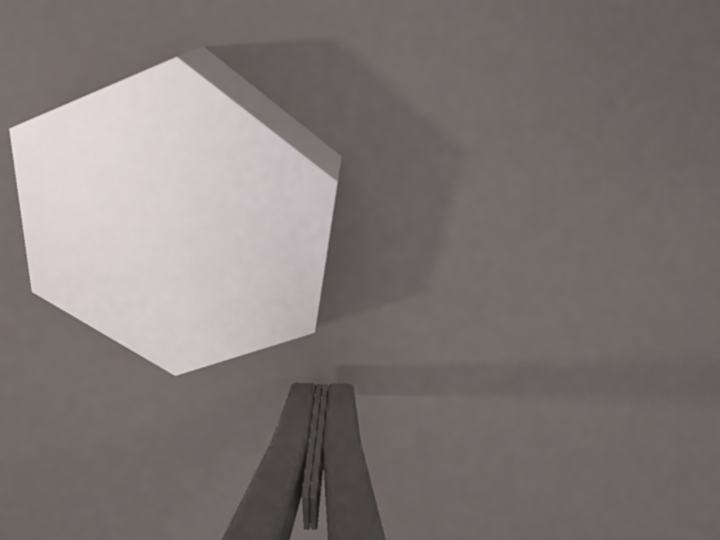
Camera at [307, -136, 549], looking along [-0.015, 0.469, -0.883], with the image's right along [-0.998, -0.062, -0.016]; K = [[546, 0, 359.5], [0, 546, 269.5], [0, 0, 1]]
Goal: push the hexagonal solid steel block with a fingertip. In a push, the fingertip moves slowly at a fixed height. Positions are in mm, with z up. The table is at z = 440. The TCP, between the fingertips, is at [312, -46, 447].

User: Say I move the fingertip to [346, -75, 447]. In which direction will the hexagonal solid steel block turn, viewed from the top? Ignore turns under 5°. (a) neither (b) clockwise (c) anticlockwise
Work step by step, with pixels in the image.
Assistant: The push goes from [322, 398] to [169, 284].
In the image, it goes mostly left.
The center of mass is at [188, 223].
The push's line passes below the center of mass.
Pushing left, below the center of mass, turns it clockwise.
Answer: b

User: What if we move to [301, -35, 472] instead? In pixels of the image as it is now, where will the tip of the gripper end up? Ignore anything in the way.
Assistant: [363, 520]
